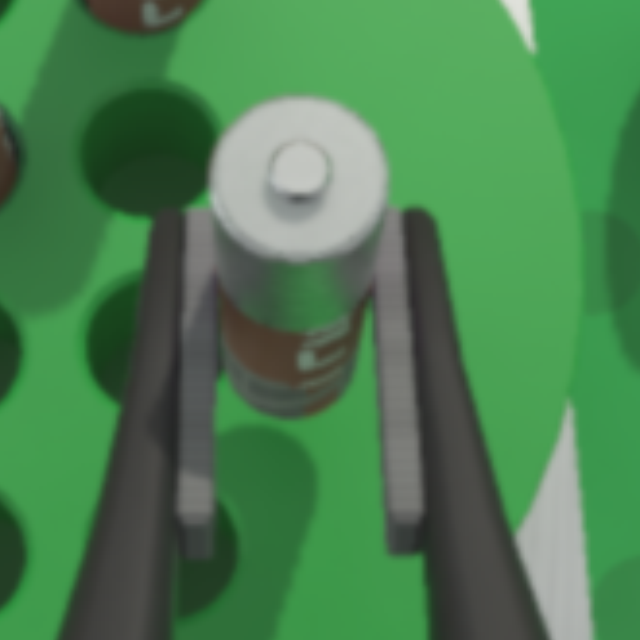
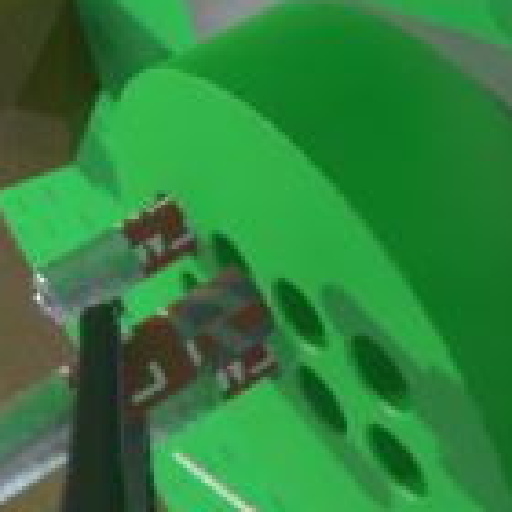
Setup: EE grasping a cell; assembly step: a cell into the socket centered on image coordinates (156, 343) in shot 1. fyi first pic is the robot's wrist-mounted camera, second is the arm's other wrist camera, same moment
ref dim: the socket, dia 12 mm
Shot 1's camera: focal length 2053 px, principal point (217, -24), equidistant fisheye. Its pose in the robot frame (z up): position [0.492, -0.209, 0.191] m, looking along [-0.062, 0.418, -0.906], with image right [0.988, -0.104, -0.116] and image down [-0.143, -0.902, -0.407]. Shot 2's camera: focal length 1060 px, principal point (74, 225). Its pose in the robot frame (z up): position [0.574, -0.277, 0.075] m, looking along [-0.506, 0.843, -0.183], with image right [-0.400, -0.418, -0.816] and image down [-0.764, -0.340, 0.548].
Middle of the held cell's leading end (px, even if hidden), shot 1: (290, 356)
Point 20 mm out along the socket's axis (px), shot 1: (142, 277)
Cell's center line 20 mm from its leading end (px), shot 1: (294, 287)
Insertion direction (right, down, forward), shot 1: [0.02, 0.41, 0.91]
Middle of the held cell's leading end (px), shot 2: (252, 299)
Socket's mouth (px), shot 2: (298, 316)
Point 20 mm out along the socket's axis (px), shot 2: (185, 387)
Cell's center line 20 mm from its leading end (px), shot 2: (128, 375)
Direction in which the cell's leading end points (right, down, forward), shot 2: [0.85, -0.47, 0.24]
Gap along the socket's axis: 8.1 mm
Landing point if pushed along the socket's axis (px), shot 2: (300, 270)
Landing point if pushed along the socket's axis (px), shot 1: (288, 379)
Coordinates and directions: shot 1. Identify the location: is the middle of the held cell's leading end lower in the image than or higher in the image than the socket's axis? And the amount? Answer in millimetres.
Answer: Lower, 3.1 mm
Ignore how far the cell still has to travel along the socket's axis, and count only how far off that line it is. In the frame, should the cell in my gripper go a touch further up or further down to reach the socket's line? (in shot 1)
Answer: up
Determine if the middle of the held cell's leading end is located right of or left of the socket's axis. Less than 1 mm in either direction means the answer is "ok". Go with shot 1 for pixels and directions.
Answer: Right
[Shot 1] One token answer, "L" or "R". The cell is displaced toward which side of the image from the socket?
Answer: R
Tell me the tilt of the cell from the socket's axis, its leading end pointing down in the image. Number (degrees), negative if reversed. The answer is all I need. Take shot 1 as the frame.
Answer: 0
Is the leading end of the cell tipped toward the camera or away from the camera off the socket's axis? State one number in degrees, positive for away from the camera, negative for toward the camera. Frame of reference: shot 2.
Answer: 0
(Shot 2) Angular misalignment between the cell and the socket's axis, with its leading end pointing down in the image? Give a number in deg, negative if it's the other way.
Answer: 0
